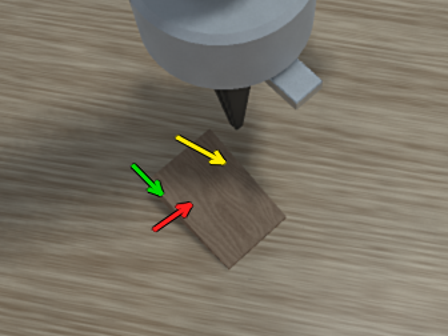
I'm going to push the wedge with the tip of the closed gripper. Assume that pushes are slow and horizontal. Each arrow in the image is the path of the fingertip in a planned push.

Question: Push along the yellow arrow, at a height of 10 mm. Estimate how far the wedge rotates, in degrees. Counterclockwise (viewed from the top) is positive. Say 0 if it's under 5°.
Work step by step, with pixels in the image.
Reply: The push goes from (177, 137) to (223, 162).
In the image, it goes mostly right.
The center of mass is at (210, 192).
The push's line passes above the center of mass.
Pushing right, above the center of mass, turns it clockwise.
Answer: -24
